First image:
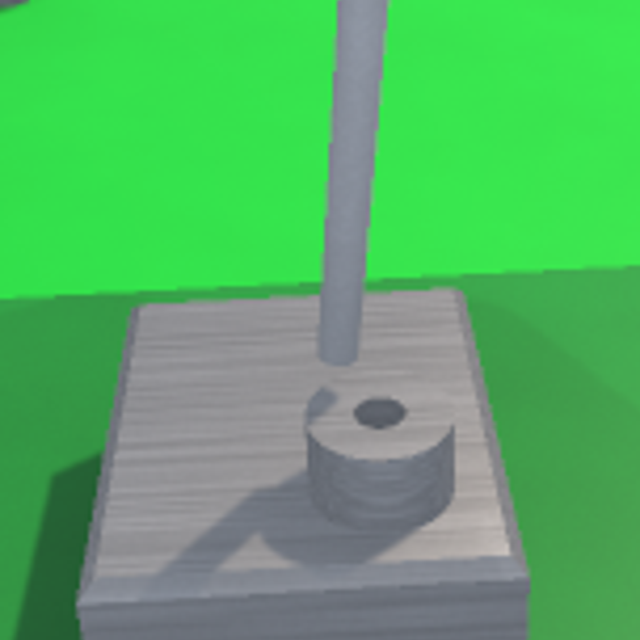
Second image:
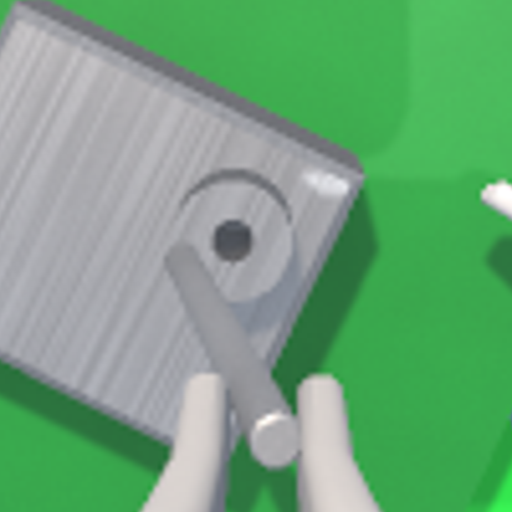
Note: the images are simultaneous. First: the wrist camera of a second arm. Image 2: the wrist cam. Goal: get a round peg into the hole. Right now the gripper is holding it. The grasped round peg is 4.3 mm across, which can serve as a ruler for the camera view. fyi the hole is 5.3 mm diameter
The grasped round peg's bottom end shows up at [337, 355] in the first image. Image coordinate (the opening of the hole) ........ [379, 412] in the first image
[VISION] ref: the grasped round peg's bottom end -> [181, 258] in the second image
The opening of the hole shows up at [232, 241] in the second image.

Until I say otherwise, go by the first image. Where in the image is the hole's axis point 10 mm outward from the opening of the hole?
[377, 330]
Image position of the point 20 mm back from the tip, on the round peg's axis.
[349, 199]
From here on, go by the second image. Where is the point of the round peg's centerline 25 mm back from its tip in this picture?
[209, 312]
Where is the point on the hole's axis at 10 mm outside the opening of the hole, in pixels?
[230, 259]
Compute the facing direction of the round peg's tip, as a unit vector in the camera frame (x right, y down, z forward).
[-0.17, 0.04, 0.98]
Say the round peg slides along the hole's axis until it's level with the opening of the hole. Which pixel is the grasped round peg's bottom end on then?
[183, 251]
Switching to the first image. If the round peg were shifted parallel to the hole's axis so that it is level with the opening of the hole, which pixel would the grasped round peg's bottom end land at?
[339, 386]
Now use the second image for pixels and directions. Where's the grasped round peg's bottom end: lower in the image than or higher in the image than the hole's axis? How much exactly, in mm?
1.3 mm lower
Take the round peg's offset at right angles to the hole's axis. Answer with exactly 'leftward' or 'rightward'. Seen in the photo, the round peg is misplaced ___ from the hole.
leftward
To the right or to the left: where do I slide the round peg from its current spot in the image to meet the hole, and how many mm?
To the right, 6.2 mm
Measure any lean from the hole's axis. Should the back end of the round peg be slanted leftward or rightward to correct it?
It should be slanted leftward.
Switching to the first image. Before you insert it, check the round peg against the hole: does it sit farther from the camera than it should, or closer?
Farther
